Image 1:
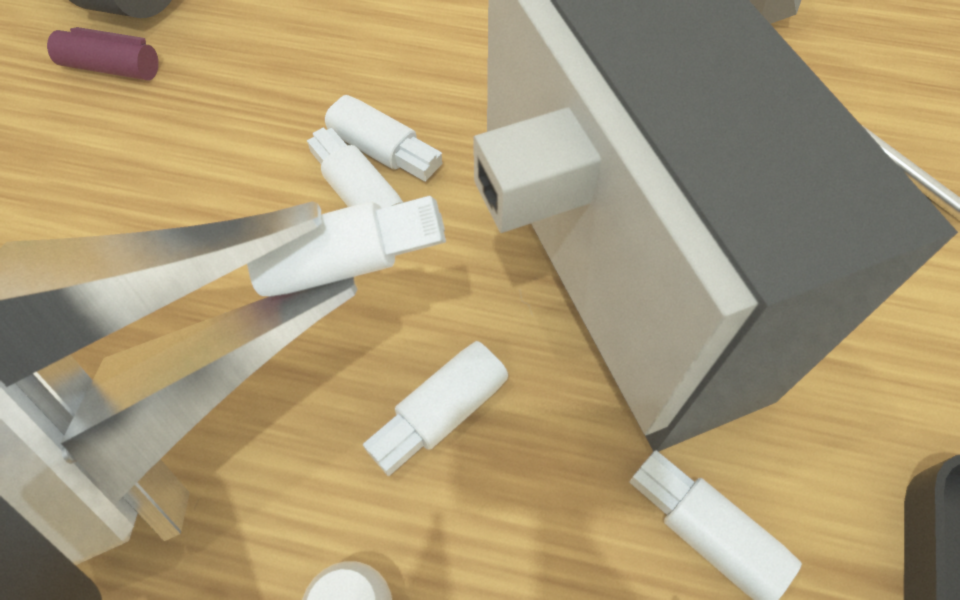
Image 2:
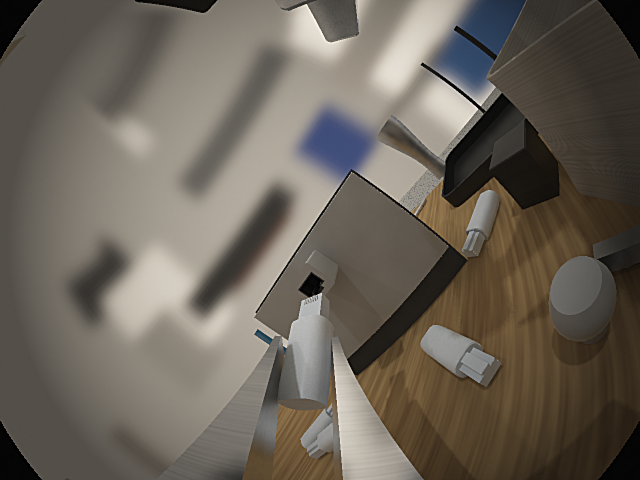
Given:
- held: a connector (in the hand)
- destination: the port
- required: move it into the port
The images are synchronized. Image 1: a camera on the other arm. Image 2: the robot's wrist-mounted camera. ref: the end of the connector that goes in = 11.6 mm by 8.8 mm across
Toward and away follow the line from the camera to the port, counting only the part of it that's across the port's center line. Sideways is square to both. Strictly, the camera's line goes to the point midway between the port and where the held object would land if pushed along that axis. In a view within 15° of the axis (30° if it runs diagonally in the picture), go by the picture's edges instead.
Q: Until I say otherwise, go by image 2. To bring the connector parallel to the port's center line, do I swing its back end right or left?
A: Left

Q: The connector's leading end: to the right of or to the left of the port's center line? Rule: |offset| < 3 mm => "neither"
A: Right

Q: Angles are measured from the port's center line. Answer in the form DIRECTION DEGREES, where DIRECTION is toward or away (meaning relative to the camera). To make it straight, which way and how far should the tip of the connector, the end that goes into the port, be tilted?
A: away 16.7

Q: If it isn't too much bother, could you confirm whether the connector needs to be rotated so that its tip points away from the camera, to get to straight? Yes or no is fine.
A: Yes

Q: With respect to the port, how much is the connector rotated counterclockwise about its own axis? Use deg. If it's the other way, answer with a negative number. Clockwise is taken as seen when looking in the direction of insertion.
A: -25.0

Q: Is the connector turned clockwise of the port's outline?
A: Yes.

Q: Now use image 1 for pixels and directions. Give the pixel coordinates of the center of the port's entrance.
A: (487, 185)

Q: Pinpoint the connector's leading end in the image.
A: (438, 219)

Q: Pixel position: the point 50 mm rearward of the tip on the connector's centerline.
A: (261, 266)

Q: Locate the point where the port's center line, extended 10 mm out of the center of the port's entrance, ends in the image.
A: (451, 197)

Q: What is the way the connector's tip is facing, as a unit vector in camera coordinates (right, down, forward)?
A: [0.96, -0.23, -0.14]

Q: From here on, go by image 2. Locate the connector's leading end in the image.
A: (315, 300)

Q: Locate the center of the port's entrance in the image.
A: (310, 285)

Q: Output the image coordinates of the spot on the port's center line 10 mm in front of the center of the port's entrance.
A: (307, 293)

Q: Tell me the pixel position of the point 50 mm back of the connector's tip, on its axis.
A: (301, 403)

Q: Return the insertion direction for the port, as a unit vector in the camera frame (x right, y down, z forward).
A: [0.16, -0.22, 0.96]

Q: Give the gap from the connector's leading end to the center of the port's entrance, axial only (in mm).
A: 14.4 mm

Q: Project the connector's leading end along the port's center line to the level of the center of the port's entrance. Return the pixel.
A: (320, 288)

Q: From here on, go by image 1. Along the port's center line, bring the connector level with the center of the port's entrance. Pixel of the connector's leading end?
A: (490, 202)
